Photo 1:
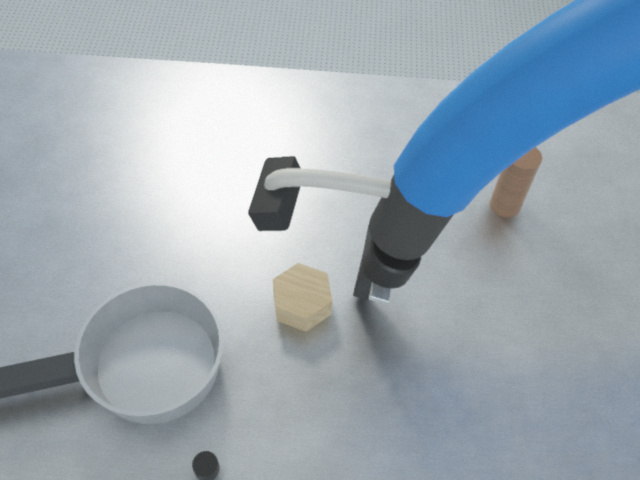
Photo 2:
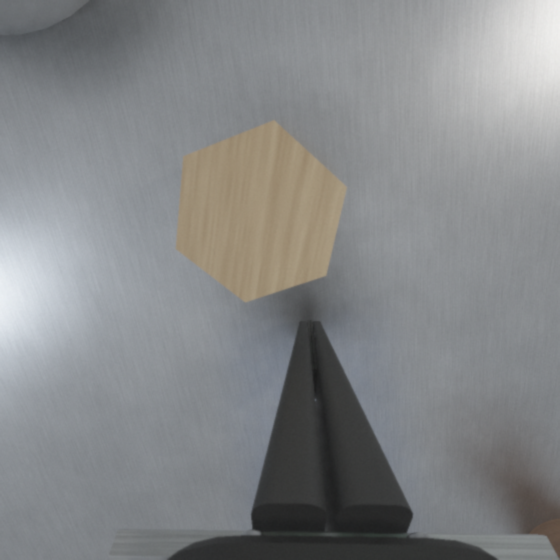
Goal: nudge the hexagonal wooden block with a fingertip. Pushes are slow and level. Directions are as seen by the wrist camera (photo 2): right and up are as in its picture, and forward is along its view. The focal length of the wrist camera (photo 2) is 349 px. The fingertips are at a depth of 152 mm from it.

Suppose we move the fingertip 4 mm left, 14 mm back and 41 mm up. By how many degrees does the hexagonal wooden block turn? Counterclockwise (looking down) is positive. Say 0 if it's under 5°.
17
